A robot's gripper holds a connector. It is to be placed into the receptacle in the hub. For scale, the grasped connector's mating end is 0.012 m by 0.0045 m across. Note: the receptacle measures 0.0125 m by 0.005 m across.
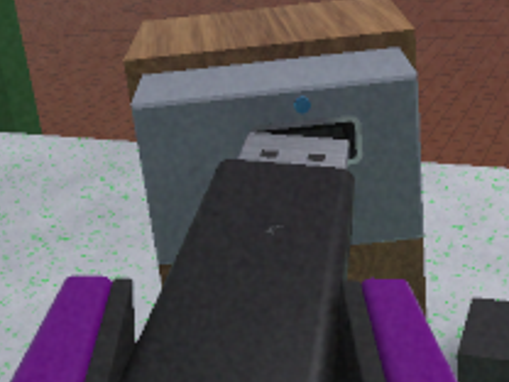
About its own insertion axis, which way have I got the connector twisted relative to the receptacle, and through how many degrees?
Clockwise, through 7 degrees.
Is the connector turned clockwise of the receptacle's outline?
Yes.
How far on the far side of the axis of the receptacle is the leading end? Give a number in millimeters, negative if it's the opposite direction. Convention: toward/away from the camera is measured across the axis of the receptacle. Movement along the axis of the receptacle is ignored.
-1.3
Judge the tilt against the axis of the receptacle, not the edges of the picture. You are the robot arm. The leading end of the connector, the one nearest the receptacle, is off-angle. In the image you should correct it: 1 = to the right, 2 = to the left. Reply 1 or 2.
2
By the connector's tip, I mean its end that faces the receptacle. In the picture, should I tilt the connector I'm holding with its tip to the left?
Yes
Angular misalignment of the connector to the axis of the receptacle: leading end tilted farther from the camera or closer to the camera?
closer
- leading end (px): (297, 152)
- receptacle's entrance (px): (305, 145)
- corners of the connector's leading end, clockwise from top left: (247, 131), (349, 139), (347, 173), (247, 165)
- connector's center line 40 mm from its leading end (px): (238, 373)
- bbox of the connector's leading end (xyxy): [247, 131, 349, 173]
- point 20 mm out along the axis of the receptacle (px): (319, 214)
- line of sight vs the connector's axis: 26 degrees
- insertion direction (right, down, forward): [-0.01, -0.36, 0.93]
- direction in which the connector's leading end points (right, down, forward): [0.16, -0.41, 0.90]
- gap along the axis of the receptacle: 5.2 mm
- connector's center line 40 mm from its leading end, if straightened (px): (330, 350)
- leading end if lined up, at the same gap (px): (309, 160)
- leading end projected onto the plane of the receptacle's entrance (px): (295, 137)
